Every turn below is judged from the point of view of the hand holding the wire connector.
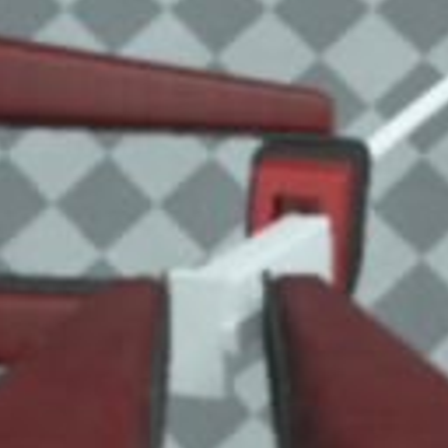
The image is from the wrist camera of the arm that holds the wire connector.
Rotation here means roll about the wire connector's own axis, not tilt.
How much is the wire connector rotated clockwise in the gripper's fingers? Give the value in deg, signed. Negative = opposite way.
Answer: -2
